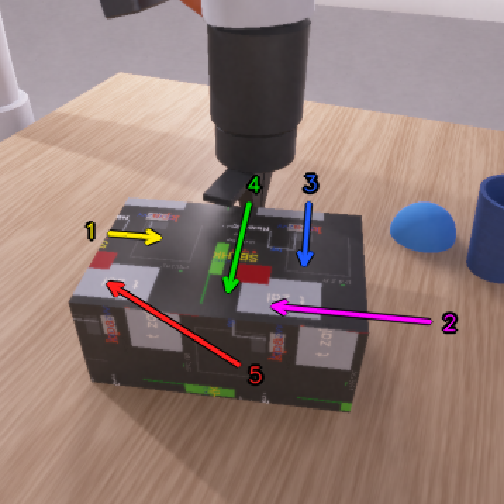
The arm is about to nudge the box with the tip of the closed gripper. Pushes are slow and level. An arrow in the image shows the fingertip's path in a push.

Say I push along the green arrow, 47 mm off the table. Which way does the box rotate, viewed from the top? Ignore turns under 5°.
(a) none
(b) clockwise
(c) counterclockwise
a
